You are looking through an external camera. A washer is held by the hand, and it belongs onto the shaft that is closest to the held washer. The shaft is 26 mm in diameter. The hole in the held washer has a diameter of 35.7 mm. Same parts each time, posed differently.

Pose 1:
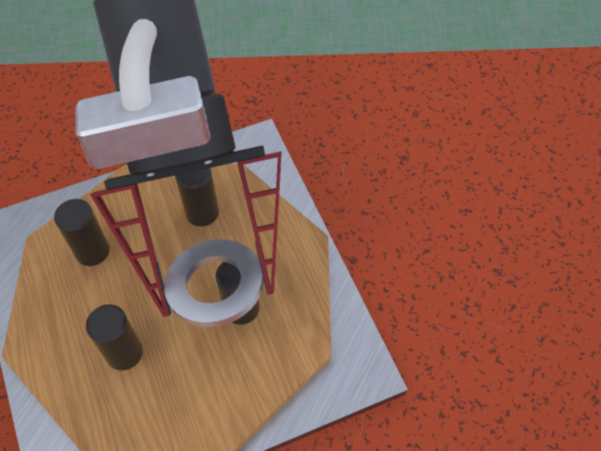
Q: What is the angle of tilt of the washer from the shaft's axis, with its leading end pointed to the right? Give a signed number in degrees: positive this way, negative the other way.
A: 4
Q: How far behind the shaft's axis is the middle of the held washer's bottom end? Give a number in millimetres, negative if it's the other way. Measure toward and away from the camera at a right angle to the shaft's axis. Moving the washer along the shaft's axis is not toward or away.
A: -8.8
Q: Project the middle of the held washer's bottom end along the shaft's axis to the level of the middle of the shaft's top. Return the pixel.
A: (216, 290)
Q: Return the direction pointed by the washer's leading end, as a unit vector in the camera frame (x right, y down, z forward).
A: [0.11, 0.61, 0.78]
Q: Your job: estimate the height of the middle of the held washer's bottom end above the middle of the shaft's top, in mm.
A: 9.0

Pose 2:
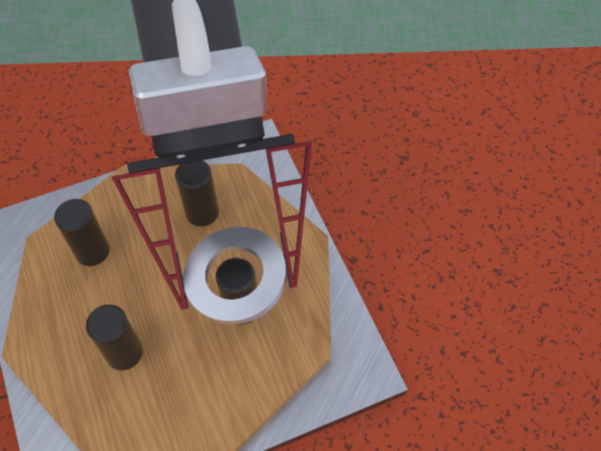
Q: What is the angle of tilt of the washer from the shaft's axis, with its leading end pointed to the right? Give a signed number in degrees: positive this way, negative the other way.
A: 6
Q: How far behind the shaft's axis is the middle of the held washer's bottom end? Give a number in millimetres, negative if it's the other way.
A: -16.7
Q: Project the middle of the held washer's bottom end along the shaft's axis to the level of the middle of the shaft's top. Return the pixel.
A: (239, 296)
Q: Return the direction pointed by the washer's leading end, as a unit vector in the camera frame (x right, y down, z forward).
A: [0.12, 0.48, 0.87]
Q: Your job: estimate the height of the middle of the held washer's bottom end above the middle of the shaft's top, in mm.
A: 29.0
